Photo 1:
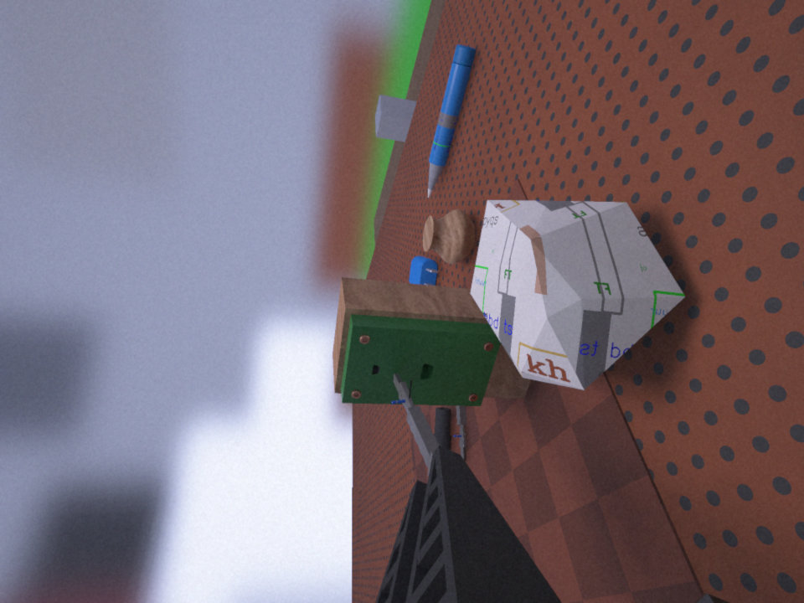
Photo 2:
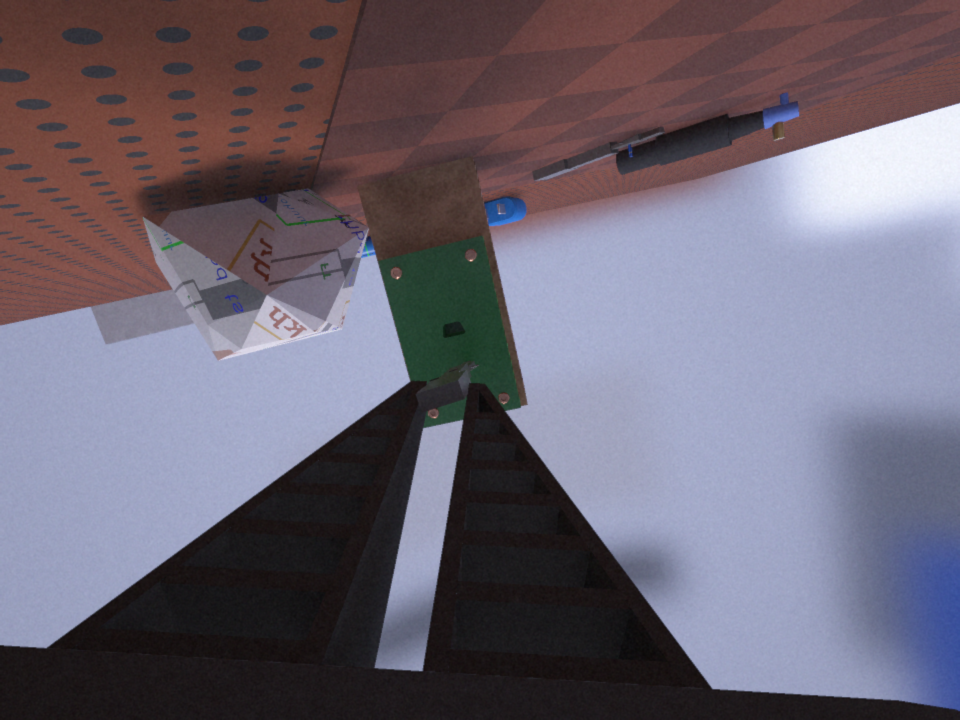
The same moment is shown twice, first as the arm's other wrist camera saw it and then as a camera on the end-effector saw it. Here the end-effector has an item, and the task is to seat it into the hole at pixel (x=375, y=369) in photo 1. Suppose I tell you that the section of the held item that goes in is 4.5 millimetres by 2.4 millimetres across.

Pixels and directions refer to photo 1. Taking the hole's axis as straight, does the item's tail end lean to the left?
No
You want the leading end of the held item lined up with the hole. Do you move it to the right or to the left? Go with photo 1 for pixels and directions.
Left
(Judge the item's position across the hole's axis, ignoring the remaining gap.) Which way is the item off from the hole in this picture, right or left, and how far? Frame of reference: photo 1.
Right, 8 mm
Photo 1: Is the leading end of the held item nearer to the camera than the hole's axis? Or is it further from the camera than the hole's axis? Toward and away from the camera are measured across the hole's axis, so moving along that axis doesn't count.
Further
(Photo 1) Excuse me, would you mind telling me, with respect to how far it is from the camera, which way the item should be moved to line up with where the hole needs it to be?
Nearer the camera
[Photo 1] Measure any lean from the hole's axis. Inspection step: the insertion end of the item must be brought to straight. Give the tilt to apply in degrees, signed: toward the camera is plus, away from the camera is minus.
-2°
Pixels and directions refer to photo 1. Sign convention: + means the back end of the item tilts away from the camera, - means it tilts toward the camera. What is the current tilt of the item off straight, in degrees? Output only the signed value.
+2
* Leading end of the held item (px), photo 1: [396, 377]
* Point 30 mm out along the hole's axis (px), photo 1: [386, 418]
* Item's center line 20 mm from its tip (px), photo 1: [410, 408]
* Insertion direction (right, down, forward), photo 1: [-0.17, -0.45, 0.88]
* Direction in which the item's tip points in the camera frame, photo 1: [-0.29, -0.45, 0.85]
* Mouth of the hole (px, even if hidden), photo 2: [467, 387]
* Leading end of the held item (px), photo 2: [466, 364]
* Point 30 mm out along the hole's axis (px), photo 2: [461, 412]
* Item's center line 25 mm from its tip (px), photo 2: [459, 373]
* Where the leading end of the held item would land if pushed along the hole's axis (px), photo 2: [467, 363]
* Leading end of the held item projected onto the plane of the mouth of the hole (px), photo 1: [395, 374]
